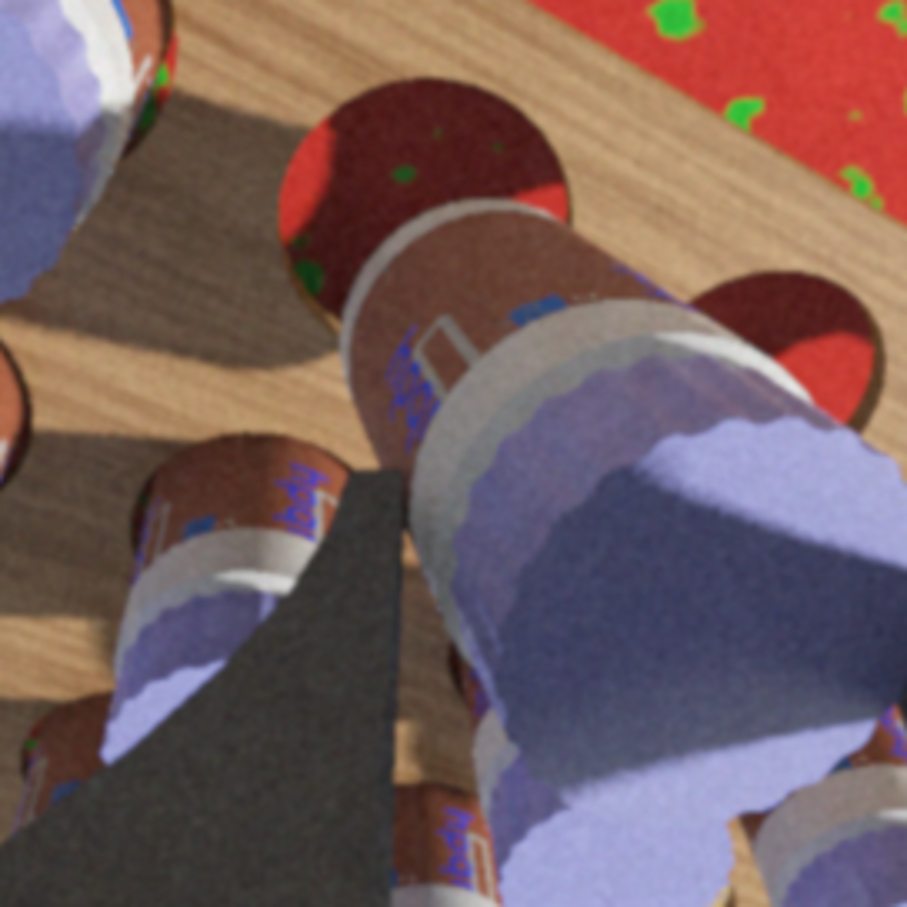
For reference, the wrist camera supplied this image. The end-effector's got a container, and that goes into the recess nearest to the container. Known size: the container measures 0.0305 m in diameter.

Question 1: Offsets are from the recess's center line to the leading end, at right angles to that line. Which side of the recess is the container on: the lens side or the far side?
the far side

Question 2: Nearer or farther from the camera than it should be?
farther

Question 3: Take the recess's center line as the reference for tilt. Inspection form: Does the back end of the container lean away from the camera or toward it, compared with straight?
The back end leans 7.0° toward the camera.

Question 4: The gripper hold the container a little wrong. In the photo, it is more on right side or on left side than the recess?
Right side

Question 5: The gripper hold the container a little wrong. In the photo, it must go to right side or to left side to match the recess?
Left side

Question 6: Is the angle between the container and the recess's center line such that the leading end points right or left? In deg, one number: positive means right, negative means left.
-9.1
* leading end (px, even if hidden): x=477, y=338
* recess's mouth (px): x=427, y=230
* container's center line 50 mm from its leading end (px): x=640, y=539
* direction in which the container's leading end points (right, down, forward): [-0.22, -0.44, 0.87]
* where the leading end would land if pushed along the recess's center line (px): x=463, y=280
